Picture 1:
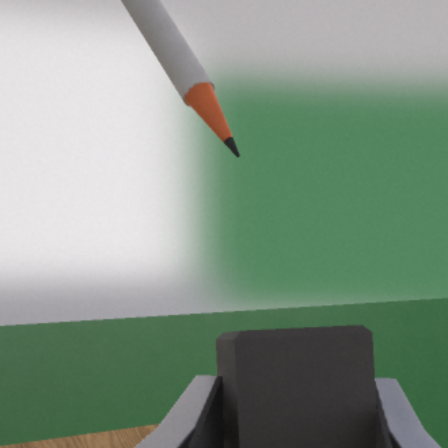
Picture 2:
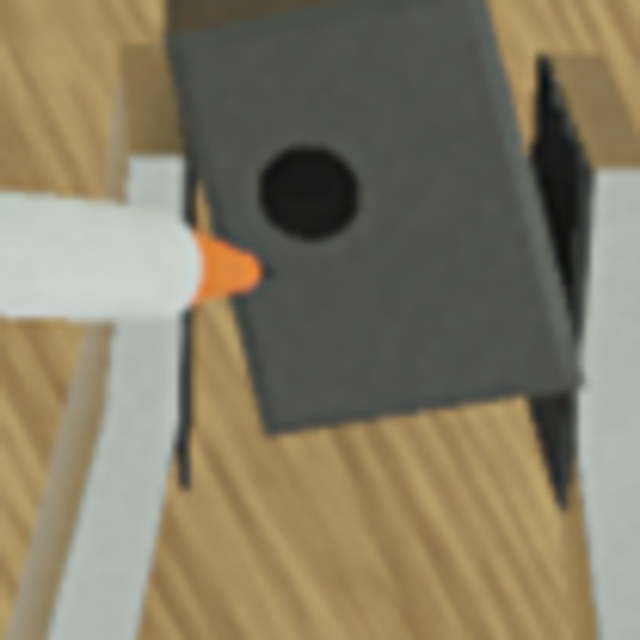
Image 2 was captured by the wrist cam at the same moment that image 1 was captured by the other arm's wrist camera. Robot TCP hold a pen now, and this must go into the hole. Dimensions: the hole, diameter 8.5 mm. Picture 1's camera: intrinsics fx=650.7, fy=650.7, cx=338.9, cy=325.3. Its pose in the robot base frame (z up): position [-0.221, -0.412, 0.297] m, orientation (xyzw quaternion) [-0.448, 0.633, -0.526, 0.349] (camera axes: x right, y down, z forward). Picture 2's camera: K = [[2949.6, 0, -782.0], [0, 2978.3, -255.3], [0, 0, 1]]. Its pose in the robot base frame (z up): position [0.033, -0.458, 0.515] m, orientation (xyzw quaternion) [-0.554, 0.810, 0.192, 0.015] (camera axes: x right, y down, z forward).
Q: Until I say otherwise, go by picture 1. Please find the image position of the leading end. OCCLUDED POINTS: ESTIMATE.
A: [238, 156]
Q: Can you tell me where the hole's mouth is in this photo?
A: [262, 330]
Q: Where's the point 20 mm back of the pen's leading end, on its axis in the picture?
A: [195, 88]
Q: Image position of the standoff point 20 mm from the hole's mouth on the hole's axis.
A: [258, 238]
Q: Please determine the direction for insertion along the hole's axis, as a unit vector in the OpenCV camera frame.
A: [0.05, 1.00, -0.01]
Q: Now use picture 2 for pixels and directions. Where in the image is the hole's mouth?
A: [308, 193]
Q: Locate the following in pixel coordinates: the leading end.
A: [272, 273]
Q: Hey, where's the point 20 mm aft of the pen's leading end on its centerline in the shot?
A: [136, 263]
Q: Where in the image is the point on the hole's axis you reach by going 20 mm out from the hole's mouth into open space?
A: [316, 249]
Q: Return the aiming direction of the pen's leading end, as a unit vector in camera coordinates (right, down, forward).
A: [0.72, 0.16, 0.68]
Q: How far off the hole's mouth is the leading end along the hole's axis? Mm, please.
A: 38.8 mm
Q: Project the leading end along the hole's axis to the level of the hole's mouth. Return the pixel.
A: [263, 160]
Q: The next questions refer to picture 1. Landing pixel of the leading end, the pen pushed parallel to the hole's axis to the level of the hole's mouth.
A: [247, 331]
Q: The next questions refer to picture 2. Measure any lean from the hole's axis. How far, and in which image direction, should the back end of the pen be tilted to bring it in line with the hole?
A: 28° to the right
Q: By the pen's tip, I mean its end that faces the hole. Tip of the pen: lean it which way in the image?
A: Left
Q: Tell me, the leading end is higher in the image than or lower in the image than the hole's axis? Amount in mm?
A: 2.6 mm higher
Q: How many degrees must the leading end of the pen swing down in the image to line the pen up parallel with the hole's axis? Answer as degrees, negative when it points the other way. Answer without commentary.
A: -12
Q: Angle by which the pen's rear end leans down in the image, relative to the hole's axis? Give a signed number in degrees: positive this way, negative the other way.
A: -12
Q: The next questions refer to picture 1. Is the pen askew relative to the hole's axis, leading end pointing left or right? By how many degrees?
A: 26° right
